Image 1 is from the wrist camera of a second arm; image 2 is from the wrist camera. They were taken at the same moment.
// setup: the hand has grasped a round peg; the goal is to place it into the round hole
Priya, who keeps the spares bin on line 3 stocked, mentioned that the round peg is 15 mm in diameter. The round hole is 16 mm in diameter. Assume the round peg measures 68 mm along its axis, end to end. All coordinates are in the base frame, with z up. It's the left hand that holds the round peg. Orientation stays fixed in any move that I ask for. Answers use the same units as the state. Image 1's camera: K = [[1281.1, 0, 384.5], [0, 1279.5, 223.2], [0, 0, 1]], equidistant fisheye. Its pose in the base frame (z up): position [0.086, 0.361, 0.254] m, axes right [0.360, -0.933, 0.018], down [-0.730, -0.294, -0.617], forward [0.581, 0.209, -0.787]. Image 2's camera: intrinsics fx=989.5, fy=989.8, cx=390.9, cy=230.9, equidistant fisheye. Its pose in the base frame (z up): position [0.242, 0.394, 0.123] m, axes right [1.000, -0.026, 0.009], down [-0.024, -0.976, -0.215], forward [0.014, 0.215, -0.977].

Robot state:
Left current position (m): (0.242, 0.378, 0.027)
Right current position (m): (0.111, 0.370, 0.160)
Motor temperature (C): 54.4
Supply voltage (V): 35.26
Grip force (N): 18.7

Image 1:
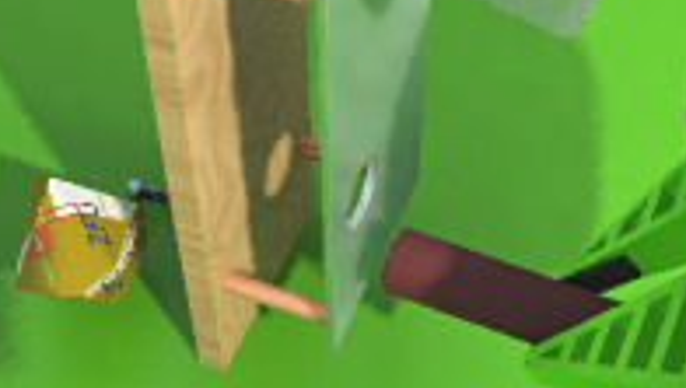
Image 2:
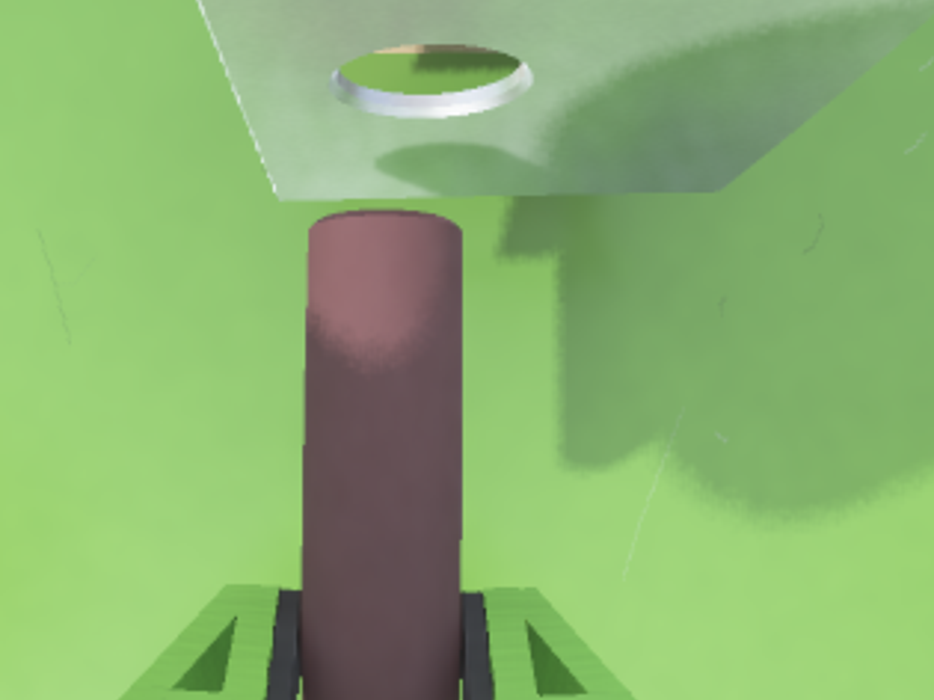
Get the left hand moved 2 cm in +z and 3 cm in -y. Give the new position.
(0.242, 0.348, 0.047)
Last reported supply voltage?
35.26 V
